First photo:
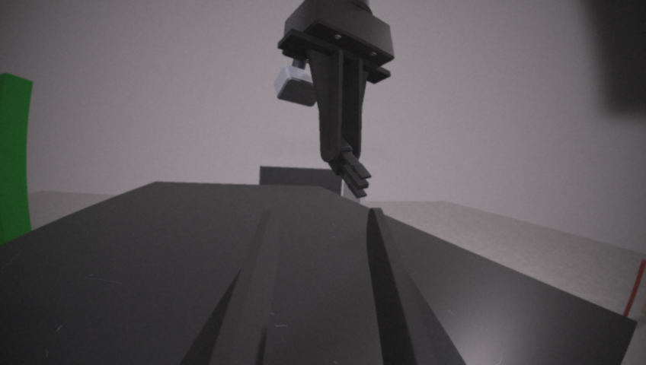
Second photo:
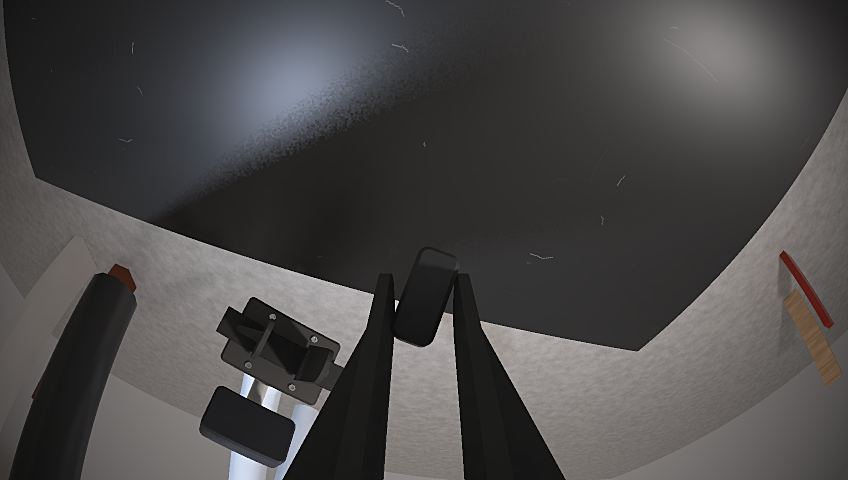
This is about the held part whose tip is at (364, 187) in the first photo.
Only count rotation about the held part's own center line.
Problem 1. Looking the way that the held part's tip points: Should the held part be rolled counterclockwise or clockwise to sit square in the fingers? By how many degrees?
counterclockwise, 20 degrees
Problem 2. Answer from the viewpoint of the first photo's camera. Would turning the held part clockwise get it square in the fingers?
yes
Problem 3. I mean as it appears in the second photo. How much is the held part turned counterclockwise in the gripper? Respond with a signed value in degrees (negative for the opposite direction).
-20
